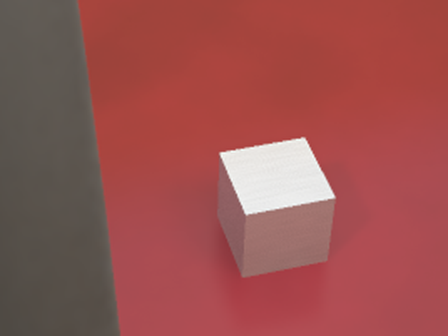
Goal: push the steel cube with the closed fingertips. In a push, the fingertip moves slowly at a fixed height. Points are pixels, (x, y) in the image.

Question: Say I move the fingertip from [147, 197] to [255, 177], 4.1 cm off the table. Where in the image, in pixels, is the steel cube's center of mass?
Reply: [273, 207]

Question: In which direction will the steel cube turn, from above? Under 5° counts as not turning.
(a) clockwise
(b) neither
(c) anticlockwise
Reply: a
